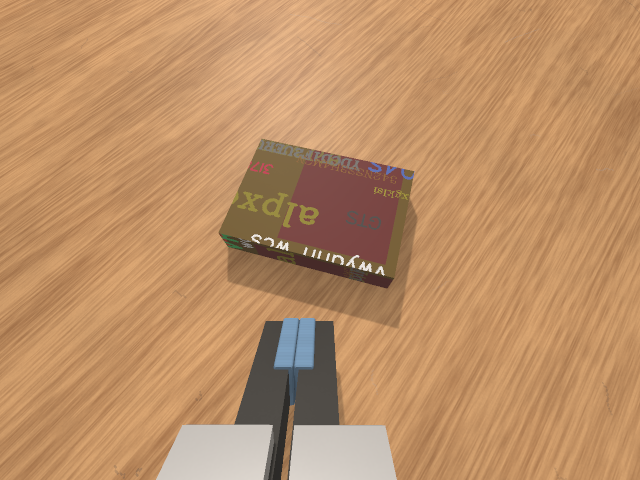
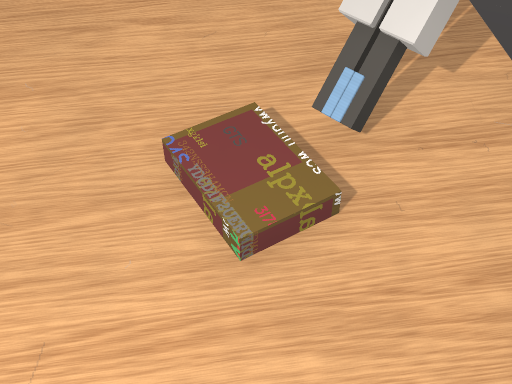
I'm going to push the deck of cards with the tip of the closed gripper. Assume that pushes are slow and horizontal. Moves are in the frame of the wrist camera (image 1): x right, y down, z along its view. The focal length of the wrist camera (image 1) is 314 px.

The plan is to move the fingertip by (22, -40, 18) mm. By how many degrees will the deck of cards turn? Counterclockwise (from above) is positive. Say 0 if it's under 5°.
19

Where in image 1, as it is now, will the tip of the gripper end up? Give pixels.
(347, 242)

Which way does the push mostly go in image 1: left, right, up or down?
up
